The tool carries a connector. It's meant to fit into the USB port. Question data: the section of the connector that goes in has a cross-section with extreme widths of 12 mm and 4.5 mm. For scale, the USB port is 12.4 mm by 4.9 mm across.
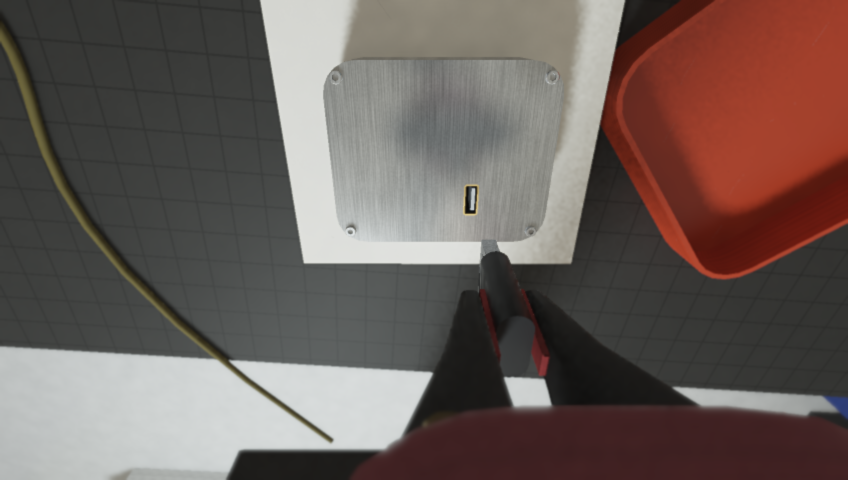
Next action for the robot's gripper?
It's lined up and straight, so slide it straight in.
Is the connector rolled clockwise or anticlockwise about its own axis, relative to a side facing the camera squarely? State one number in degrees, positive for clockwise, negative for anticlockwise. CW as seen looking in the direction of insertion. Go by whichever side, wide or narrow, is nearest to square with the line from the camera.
18
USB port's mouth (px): (470, 200)
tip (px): (487, 256)
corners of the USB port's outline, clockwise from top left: (465, 186), (477, 186), (475, 213), (464, 213)
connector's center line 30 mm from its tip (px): (504, 319)
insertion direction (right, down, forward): [0.00, -0.46, 0.89]
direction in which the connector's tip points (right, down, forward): [0.00, -0.46, 0.89]
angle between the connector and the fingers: 0°
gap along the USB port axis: 46.8 mm
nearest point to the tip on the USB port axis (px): (487, 256)
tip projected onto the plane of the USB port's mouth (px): (470, 200)
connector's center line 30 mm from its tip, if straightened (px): (505, 318)
